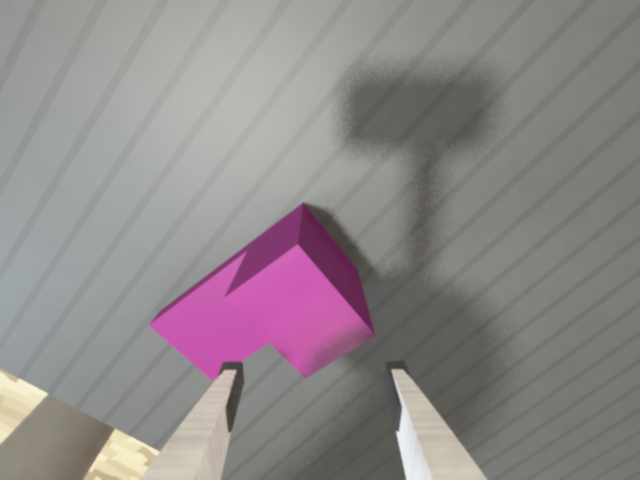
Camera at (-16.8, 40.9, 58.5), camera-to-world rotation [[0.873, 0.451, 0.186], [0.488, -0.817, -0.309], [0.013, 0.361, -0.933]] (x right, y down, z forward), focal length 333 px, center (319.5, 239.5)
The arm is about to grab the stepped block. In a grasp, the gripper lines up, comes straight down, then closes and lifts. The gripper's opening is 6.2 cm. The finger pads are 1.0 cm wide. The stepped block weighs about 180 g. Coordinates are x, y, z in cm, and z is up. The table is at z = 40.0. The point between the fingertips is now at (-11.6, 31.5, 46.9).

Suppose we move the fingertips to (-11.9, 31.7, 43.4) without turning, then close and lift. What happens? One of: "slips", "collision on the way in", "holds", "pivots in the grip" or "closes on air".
slips

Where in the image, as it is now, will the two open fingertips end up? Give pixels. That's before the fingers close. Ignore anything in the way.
(254, 319) and (370, 320)
